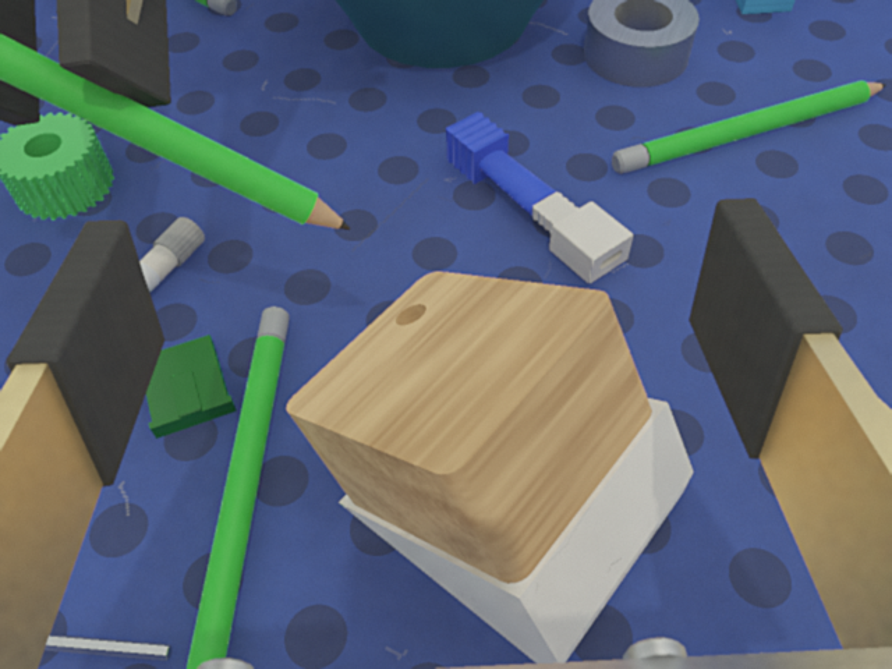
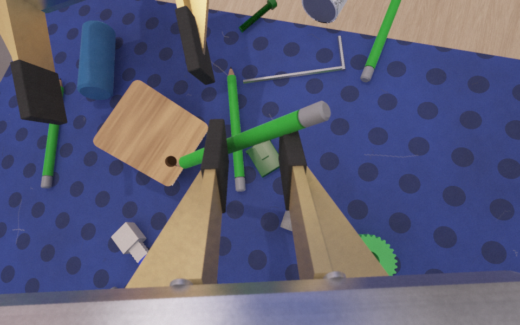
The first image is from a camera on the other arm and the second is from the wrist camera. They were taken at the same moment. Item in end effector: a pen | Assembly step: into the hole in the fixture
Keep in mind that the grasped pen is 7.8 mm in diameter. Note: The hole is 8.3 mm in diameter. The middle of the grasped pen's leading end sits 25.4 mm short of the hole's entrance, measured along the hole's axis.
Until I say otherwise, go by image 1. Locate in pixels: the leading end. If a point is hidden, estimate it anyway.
(349, 228)
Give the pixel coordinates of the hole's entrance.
(410, 314)
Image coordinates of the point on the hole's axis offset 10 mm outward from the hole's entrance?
(392, 281)
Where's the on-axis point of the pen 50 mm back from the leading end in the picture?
(135, 123)
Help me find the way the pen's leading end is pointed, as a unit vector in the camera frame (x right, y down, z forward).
[0.84, 0.38, 0.39]
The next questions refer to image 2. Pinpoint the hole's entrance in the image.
(170, 161)
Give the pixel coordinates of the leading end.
(175, 165)
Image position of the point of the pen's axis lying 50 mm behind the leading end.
(225, 147)
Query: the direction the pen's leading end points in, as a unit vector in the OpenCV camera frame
[-0.71, 0.20, 0.67]
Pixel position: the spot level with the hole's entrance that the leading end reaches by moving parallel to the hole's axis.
(176, 163)
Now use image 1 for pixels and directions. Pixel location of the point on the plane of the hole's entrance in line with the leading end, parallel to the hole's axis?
(398, 314)
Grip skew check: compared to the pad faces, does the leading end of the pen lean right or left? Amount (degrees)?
Right, 45 degrees
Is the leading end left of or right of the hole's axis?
Left
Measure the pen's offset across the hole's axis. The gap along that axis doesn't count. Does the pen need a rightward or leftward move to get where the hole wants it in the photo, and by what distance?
Rightward, 2.7 mm
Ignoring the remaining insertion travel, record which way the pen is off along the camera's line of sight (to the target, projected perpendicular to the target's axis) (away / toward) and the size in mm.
Away, 3.5 mm
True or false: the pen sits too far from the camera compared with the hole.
True
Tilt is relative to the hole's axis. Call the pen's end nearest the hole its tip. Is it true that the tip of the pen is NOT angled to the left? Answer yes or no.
yes
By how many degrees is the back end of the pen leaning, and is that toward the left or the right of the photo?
34°, toward the left.
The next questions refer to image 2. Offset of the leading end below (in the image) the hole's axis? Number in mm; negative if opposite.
+1.8
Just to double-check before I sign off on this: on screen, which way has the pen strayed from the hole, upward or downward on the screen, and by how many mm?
Downward, 1.8 mm
